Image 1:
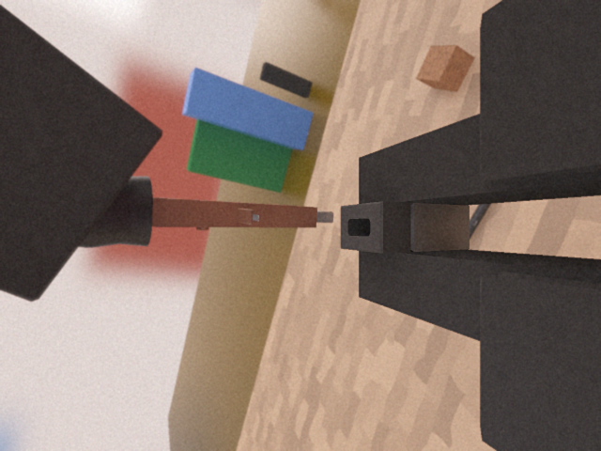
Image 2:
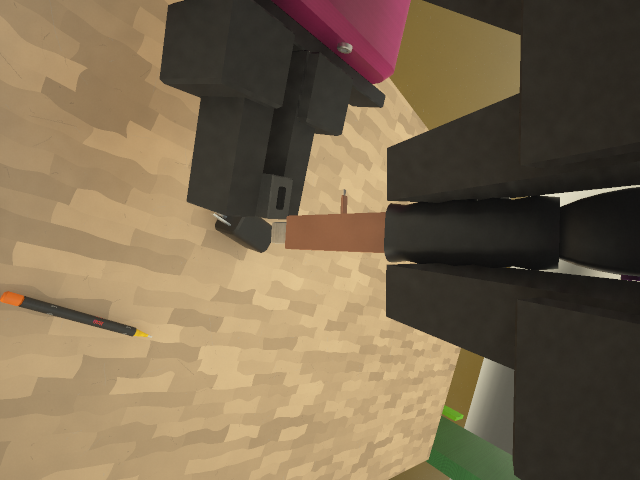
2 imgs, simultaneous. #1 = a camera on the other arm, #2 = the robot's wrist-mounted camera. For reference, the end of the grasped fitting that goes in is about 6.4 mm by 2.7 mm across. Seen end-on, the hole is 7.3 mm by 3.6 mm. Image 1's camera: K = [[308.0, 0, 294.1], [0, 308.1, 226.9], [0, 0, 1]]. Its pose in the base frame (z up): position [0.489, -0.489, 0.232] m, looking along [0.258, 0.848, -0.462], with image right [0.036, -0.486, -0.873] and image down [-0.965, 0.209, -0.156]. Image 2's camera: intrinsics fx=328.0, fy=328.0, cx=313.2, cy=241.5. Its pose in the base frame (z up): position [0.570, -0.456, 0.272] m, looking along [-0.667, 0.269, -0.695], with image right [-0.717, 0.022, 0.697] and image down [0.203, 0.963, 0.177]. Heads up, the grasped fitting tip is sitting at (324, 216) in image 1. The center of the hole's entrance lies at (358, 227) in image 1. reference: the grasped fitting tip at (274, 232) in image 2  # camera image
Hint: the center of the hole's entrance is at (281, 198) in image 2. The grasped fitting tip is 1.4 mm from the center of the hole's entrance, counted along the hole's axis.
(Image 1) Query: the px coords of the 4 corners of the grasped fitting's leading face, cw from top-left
(316, 210), (334, 211), (333, 223), (315, 221)
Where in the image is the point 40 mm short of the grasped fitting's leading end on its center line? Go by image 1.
(135, 210)
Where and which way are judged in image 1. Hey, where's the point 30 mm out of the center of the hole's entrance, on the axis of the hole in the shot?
(209, 227)
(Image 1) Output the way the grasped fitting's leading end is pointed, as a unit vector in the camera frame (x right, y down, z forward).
[0.80, 0.00, 0.60]
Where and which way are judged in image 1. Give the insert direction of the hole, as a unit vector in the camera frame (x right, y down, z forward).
[0.90, 0.00, 0.45]
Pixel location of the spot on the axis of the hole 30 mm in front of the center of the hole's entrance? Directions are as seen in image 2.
(365, 212)
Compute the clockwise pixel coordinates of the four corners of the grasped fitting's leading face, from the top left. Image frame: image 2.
(272, 222), (277, 223), (276, 243), (270, 242)
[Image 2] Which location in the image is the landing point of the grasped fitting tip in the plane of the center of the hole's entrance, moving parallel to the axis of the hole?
(271, 232)
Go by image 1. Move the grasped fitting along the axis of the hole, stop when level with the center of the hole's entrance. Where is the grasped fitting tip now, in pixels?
(329, 216)
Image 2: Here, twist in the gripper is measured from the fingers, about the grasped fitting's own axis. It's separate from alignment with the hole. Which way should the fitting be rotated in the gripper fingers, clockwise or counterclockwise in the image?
Counterclockwise
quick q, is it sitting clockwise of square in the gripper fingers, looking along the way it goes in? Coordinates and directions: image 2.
yes
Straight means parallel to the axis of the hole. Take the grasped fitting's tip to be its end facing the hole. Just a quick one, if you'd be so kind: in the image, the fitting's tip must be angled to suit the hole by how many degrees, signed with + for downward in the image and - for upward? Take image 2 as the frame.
-10°
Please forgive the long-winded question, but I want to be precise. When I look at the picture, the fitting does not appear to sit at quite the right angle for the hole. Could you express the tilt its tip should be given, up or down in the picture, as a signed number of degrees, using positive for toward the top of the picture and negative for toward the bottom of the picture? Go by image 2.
+10°
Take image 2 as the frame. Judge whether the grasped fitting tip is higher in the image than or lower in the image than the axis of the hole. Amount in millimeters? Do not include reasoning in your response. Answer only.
lower, 11 mm
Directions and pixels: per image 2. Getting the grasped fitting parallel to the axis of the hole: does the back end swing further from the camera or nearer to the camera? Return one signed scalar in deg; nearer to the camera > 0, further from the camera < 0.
-1
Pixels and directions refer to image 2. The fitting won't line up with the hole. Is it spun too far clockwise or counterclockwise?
It's spun 6° too far clockwise.
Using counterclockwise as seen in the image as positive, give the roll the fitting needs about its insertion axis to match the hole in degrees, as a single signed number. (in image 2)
6
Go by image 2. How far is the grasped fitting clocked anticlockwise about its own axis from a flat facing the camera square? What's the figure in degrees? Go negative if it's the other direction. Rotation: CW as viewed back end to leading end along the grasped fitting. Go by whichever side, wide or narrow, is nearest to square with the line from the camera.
-6
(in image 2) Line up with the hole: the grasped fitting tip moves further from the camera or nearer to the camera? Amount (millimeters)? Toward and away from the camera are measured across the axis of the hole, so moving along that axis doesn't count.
further, 1 mm
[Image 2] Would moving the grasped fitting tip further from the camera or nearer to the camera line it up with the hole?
further
